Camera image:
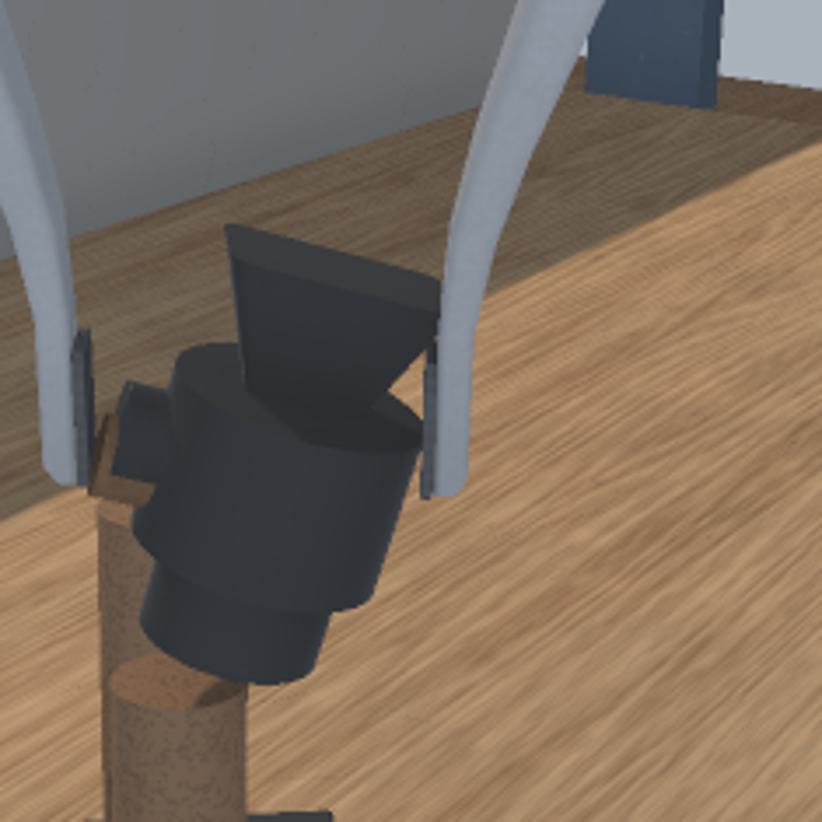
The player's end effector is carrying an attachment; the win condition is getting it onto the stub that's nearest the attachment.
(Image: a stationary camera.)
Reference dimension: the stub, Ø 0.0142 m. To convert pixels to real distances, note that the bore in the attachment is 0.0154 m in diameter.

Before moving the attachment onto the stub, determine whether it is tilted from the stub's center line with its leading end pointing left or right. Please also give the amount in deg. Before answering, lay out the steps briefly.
Leading end at [227, 640]
30 mm back along its center line: [308, 375]
If it were straight, that would be at [227, 361]
The difference has a component of 80.7 px right
At about 10.21 px/mm, that's 80.7 / 10.21 = 7.9 mm
Its rear end leans asin(7.9 / 30) = 15° that way, so its leading end points left
Answer: left, 15°
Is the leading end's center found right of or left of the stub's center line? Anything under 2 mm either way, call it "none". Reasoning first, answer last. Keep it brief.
Leading end at [227, 640], stub at [178, 680]
Gap along the axis ≈ 4.8 mm
Pushed straight on, it lands at [227, 682]
Its miss has a component of 48.6 px right
Scale that way ≈ 9.71 px/mm
Offset = 48.6 / 9.71 = 5.0 mm
Answer: right
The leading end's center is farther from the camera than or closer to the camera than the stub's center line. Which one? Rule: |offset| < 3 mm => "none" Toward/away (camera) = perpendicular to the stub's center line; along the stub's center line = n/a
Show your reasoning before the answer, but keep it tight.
Leading end at [227, 640], stub at [178, 680]
Gap along the axis ≈ 4.8 mm
Pushed straight on, it lands at [227, 682]
Its miss has a component of 2.8 px closer to the camera
Scale that way ≈ 4.03 px/mm
Offset = 2.8 / 4.03 = 0.7 mm
Answer: none
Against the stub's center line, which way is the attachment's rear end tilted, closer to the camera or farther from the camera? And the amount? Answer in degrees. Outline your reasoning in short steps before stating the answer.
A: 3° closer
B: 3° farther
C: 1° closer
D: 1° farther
If it were straight, the attachment would be seen about 66° from end-on
It's seen about 65° from end-on
Its rear end leans 66 - 65 = 1° closer to the camera, so its leading end points farther from the camera
Answer: C
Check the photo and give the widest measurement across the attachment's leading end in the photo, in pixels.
183 px
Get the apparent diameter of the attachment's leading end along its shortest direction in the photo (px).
76 px
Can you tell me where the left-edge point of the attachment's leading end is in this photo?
[138, 619]
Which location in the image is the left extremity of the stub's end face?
[109, 680]
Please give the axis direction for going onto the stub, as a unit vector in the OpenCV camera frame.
[-0.05, 0.92, 0.39]
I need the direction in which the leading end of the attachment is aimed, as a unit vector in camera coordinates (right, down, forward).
[-0.31, 0.88, 0.37]
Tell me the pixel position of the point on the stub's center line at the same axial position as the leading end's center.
[178, 638]
